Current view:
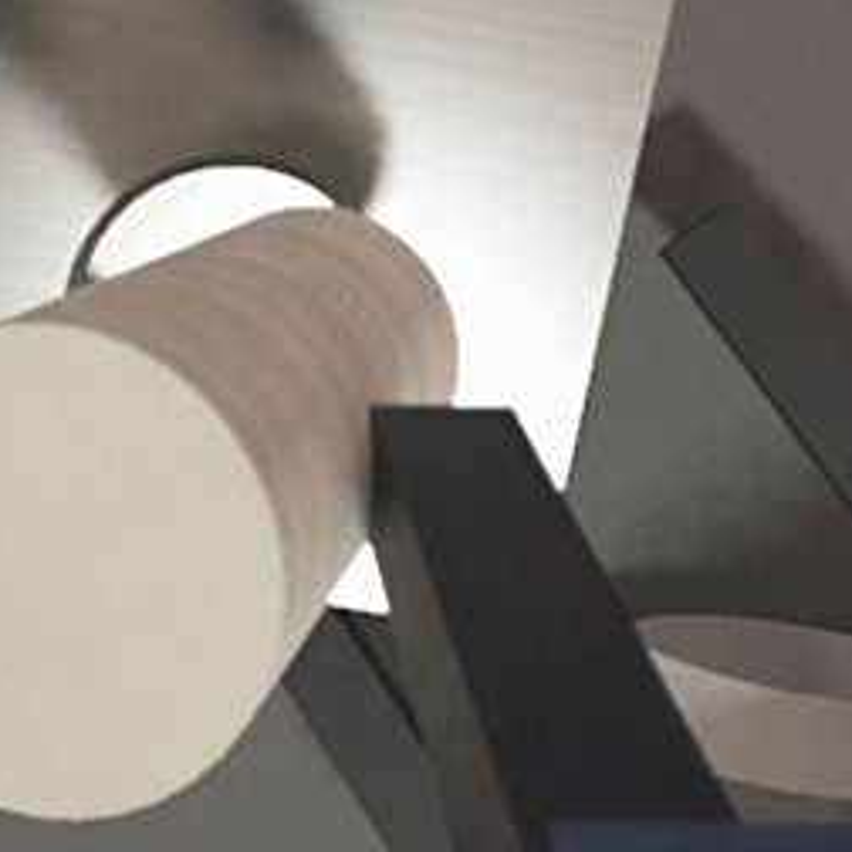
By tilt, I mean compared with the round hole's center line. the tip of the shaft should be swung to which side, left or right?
left

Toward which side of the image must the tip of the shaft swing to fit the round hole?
Left

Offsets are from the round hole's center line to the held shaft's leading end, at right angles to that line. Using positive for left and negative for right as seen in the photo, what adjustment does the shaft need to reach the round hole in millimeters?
+7 mm

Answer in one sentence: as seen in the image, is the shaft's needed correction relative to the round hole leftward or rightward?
Its needed correction is leftward.

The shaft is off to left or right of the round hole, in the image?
Right

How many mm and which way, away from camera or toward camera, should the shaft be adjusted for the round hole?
3 mm away from the camera.

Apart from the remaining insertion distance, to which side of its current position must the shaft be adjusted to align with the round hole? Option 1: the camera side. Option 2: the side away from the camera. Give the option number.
2

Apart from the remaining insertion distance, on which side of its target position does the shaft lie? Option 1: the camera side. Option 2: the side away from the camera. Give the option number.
1

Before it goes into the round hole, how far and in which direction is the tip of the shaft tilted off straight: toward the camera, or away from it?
14° away from the camera

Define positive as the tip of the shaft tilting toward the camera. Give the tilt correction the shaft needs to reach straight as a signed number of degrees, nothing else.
14

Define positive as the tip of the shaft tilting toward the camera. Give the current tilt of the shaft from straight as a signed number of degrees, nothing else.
-14
